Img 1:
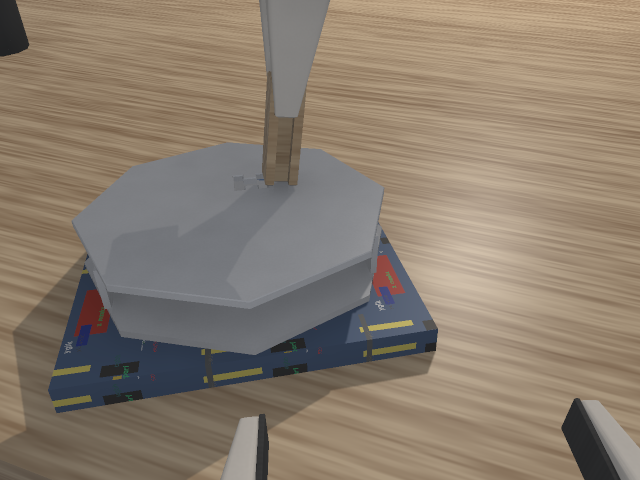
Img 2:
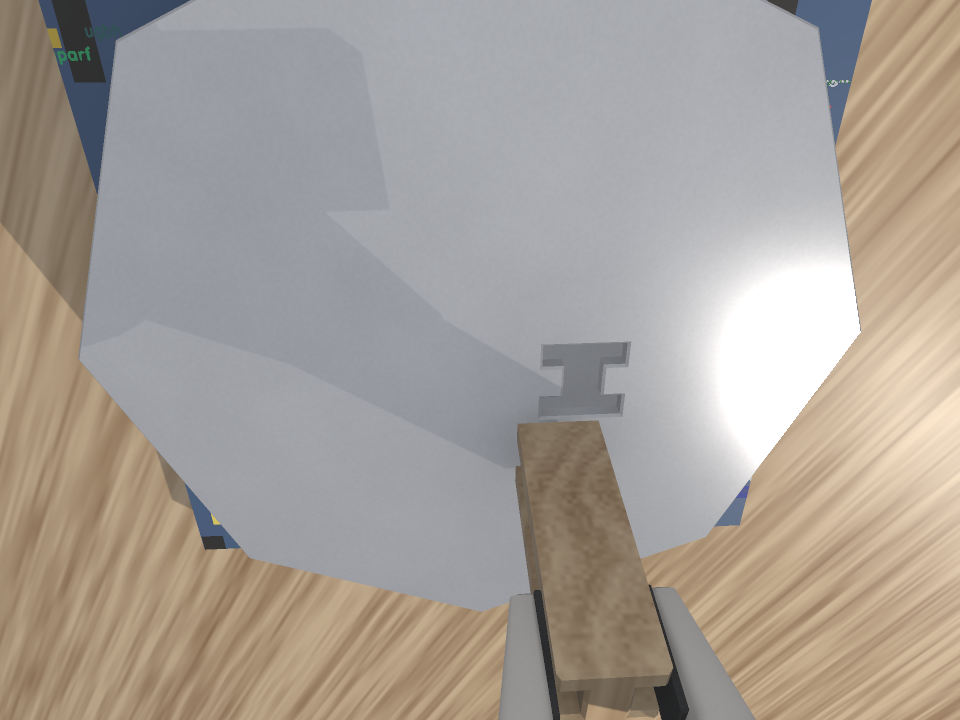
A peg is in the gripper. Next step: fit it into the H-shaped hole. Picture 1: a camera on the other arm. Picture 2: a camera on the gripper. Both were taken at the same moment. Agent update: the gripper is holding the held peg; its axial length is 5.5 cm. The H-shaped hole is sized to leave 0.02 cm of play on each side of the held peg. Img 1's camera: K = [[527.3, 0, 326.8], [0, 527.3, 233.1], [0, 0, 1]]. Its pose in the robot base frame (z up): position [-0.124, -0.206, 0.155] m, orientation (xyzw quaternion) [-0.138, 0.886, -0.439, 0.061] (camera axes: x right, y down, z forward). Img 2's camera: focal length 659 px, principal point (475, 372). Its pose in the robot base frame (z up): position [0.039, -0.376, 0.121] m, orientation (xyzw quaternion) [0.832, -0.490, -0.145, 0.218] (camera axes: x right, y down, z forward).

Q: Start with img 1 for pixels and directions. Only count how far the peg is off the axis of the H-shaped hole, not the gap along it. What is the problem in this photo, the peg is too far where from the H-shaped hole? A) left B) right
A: B
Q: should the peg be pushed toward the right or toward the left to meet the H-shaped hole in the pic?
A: toward the left
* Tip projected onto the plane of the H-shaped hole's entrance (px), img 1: (279, 183)
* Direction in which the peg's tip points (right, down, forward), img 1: [-0.12, 0.85, 0.52]
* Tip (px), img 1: (279, 178)
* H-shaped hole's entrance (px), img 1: (250, 181)
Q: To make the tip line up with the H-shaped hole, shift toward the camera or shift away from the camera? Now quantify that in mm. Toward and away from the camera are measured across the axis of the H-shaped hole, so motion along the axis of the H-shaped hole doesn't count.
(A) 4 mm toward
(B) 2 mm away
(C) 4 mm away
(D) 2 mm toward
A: C
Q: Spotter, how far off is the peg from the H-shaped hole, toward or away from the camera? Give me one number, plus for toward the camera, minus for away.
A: +4 mm
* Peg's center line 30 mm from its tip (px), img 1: (283, 125)
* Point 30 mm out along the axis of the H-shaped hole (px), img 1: (245, 129)
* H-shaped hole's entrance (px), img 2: (583, 382)
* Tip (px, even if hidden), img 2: (554, 449)
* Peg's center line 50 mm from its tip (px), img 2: (602, 674)
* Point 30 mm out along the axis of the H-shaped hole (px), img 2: (617, 473)
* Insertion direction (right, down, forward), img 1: [0.00, 0.84, 0.55]
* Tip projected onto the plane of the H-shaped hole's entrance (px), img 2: (553, 441)
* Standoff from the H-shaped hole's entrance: 3 mm
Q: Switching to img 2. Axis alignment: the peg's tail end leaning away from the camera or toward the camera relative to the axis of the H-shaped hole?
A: Away
